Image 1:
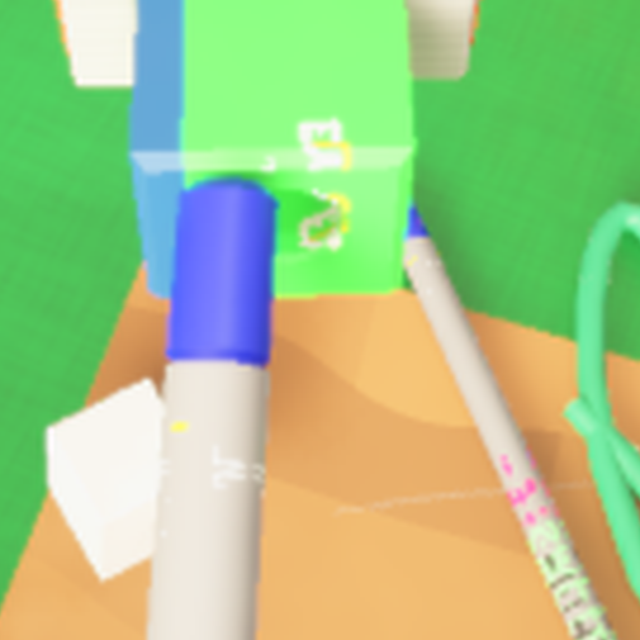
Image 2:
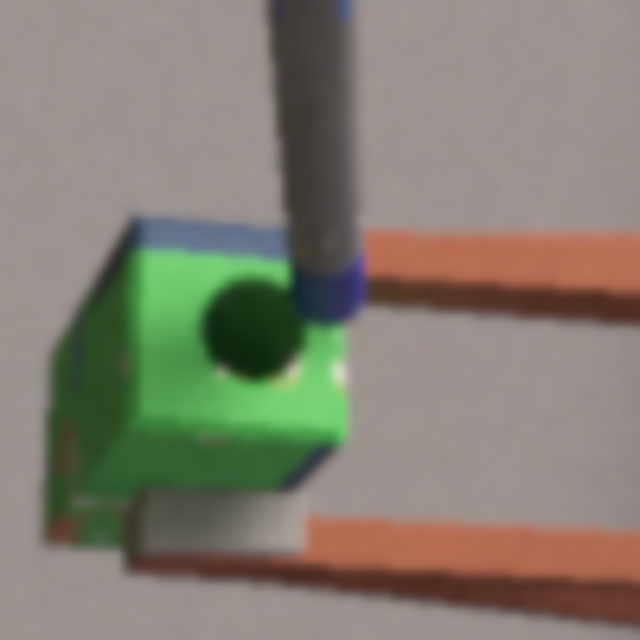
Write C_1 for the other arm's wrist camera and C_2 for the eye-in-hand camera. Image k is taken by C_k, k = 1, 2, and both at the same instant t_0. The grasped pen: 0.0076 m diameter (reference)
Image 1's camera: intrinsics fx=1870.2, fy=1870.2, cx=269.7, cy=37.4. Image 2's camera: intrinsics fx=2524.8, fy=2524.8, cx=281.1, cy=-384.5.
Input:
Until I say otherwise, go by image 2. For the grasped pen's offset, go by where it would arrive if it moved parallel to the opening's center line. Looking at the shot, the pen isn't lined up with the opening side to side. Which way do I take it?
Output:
Left
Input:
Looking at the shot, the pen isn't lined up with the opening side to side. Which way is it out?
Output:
Right
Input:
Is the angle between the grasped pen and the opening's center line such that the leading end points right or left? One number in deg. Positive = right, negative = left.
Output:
+17
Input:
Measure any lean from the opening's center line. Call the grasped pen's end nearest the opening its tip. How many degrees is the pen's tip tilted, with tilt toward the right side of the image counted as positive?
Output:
17°
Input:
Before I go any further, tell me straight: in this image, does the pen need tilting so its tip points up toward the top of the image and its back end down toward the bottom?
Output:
Yes
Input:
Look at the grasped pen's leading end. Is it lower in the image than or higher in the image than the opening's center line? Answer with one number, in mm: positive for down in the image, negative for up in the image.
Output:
-4
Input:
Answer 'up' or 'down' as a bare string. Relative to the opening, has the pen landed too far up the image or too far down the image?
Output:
up
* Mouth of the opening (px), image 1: (278, 227)
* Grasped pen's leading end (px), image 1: (228, 187)
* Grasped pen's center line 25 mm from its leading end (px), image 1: (208, 531)
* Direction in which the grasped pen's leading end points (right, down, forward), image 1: [0.05, -0.94, 0.33]
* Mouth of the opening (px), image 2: (252, 329)
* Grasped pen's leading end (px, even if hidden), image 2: (328, 295)
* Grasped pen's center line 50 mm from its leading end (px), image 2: (315, 56)
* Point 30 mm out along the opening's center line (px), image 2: (335, 223)
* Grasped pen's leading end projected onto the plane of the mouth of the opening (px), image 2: (325, 298)
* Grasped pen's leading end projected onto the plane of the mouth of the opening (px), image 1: (228, 176)
